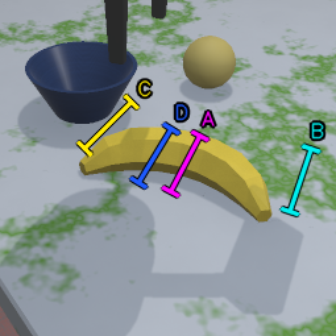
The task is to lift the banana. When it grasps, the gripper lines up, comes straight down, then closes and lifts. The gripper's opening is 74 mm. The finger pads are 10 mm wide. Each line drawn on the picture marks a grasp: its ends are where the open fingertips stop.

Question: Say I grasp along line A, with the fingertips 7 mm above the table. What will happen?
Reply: It's held firmly, and lifts cleanly.
